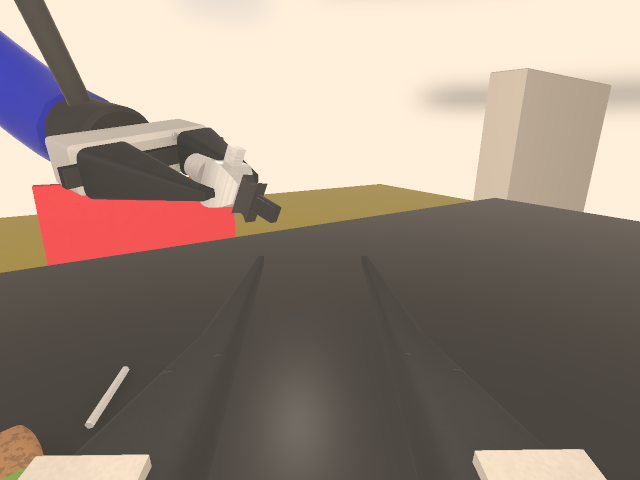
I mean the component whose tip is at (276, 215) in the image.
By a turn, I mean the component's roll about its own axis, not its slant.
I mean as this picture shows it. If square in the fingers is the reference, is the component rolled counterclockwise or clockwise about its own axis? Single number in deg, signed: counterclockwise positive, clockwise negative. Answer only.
-16
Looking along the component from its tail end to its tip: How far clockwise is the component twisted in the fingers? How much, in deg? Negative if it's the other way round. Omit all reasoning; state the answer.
-16
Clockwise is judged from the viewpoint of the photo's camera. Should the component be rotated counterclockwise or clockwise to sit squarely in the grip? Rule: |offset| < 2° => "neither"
counterclockwise
